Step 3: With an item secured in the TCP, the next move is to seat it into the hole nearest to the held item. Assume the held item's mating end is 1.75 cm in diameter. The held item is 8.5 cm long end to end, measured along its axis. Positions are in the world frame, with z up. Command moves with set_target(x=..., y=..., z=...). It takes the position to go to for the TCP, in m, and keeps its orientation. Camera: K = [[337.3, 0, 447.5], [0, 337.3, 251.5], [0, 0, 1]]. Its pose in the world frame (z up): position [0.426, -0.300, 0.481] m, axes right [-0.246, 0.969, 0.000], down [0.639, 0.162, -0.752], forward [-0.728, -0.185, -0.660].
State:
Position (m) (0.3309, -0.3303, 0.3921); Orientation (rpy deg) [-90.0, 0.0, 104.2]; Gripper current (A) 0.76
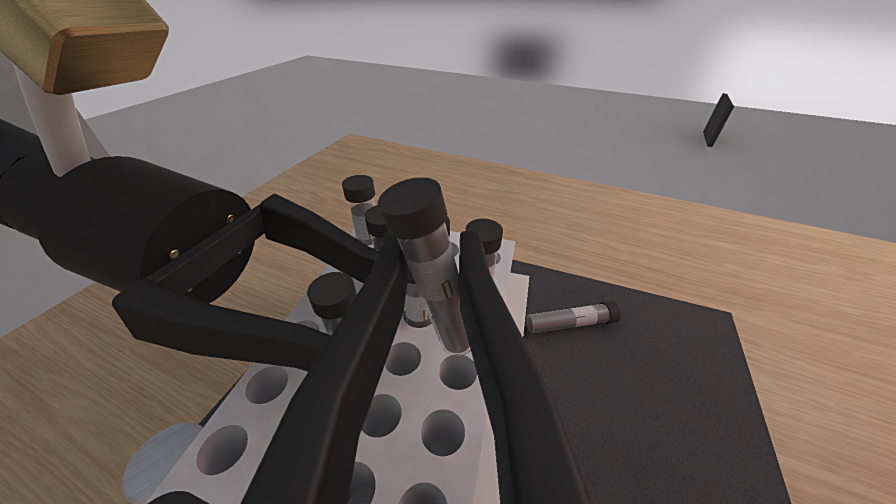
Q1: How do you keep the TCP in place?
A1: set_target(x=0.3309, y=-0.3303, z=0.3921)

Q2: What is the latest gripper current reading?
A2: 0.76 A
